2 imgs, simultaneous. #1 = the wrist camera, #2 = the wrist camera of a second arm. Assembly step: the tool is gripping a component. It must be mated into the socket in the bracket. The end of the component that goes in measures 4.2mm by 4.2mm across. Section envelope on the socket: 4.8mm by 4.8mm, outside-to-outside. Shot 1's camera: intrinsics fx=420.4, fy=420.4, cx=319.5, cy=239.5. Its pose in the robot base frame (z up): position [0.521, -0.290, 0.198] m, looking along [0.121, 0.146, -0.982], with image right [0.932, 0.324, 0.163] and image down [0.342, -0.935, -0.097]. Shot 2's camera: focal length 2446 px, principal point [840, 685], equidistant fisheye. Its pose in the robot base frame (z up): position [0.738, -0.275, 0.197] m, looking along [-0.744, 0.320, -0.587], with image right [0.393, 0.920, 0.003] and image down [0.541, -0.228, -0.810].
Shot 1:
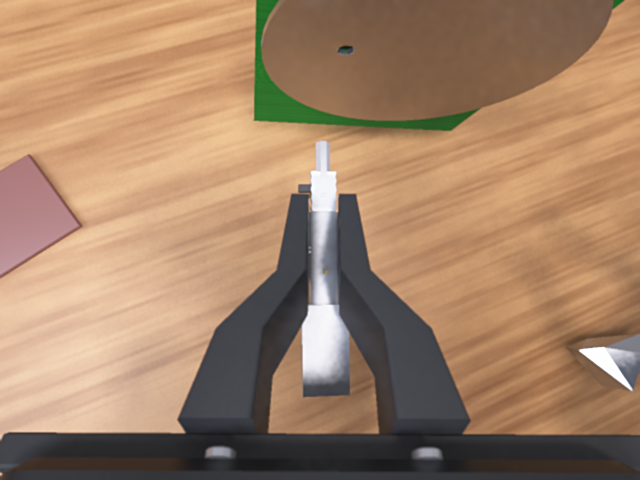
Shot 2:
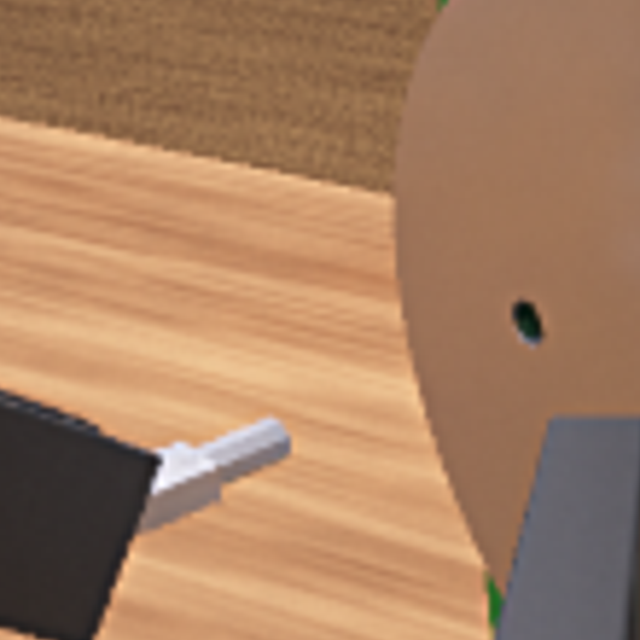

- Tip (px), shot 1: [322, 143]
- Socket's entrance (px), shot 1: [346, 50]
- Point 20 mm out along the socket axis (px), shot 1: [347, 116]
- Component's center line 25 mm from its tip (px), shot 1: [323, 226]
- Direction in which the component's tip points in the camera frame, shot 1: [-0.01, -1.00, 0.10]
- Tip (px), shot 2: [280, 437]
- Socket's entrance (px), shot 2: [527, 322]
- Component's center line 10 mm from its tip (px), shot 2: [194, 474]
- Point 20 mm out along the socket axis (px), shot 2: [363, 389]
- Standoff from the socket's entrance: 26.5 mm
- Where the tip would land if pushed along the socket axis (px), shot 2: [495, 349]
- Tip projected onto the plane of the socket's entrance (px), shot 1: [321, 58]
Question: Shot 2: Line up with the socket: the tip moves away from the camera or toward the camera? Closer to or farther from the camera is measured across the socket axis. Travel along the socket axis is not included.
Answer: Toward
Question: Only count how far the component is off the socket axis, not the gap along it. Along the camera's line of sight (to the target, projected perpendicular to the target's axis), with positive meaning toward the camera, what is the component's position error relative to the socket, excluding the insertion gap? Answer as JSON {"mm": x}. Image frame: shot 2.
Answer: {"mm": -8.3}
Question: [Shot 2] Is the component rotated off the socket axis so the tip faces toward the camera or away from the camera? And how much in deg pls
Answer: 0°
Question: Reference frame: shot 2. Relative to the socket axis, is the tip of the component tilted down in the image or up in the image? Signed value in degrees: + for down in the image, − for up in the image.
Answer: 0
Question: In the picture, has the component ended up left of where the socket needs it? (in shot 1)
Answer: Yes
